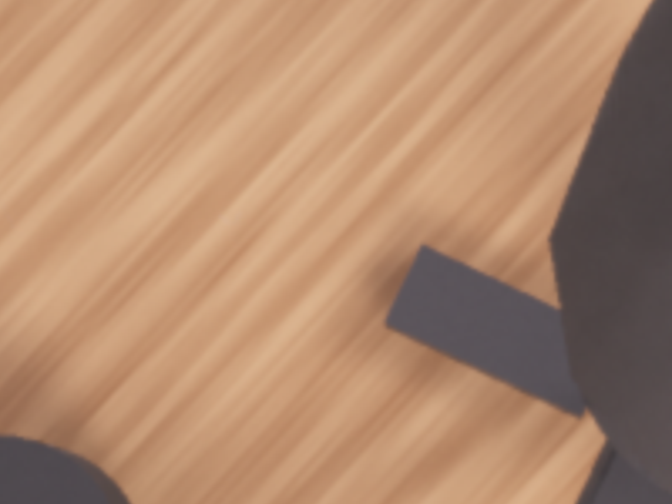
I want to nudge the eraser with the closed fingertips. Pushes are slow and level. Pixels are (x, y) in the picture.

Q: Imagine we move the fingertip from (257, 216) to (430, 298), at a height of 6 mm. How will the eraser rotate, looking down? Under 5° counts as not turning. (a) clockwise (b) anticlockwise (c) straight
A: c
